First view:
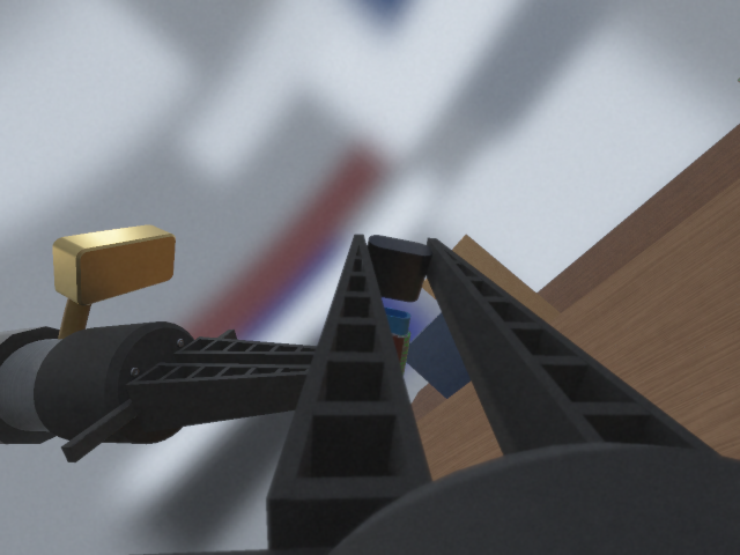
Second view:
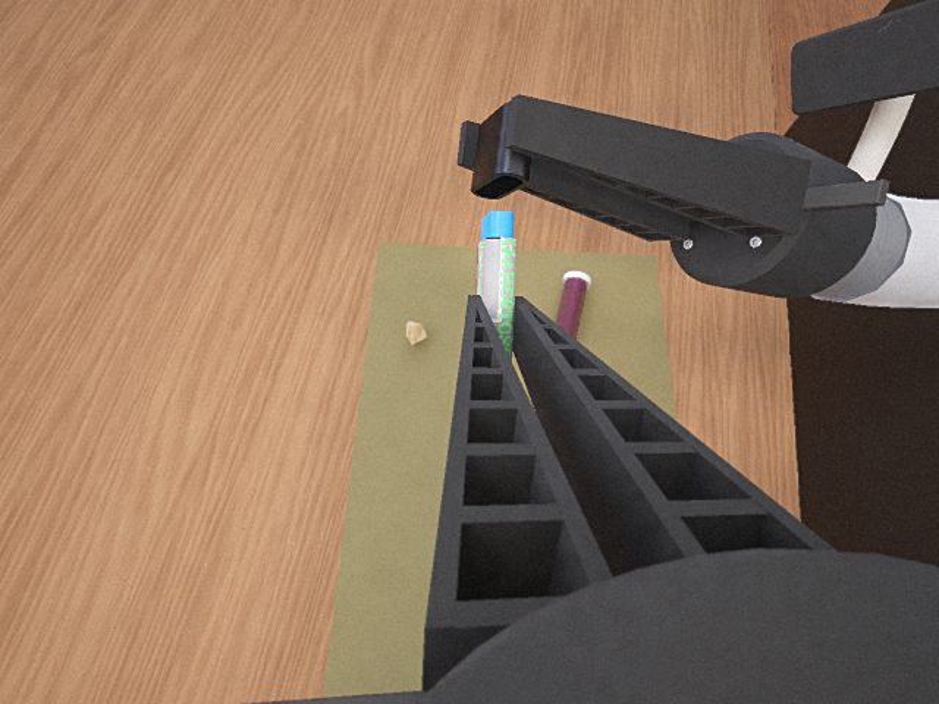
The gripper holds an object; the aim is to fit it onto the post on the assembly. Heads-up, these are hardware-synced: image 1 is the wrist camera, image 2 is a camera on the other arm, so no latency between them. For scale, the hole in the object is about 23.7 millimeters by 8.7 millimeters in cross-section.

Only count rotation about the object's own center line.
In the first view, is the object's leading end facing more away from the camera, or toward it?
Away

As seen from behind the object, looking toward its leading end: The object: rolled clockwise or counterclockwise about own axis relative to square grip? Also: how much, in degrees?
5° clockwise
